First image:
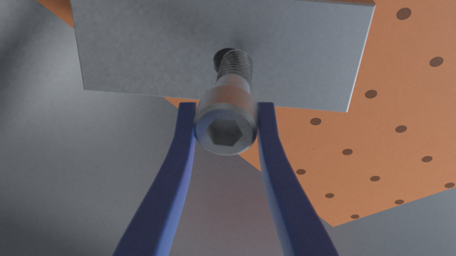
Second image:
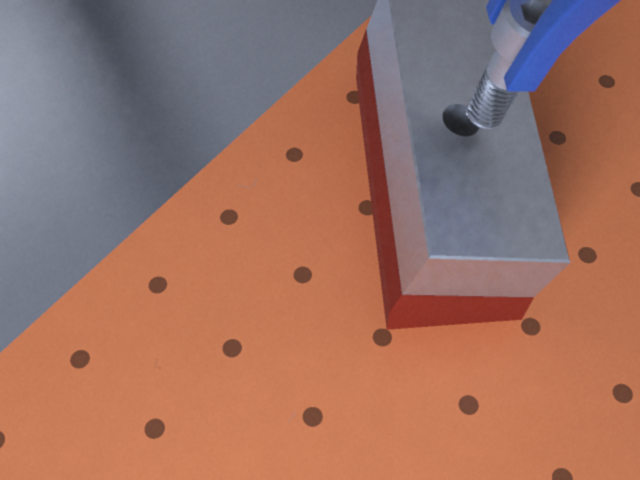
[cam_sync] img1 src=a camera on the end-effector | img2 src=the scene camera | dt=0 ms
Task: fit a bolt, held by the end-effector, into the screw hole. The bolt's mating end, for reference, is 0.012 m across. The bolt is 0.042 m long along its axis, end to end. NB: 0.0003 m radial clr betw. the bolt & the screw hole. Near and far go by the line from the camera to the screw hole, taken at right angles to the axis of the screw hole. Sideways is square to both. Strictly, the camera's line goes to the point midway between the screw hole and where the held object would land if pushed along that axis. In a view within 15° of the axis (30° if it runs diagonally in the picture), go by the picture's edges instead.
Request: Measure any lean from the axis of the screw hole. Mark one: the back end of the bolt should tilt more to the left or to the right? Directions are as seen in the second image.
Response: right

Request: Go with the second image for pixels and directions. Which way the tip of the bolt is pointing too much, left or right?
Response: It points too much to the right.

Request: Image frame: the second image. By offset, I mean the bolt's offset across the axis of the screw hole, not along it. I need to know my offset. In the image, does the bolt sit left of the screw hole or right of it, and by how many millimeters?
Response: Right of it, 5.0 mm

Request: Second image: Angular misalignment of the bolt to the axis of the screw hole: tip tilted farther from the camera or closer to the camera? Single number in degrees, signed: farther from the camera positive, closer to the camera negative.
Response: -1

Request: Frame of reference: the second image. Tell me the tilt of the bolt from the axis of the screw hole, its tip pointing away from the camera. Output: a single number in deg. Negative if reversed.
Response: -1
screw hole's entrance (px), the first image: (229, 63)
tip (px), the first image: (237, 63)
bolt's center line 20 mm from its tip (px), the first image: (231, 92)
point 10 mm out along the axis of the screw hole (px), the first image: (227, 75)
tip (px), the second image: (483, 114)
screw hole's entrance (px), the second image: (461, 120)
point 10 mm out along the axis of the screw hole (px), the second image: (473, 100)
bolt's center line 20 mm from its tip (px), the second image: (508, 70)
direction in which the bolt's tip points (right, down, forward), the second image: [-0.18, 0.50, 0.84]
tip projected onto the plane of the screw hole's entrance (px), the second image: (474, 129)
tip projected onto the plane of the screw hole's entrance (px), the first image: (238, 54)

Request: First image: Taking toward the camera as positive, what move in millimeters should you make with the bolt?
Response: -4.0 mm
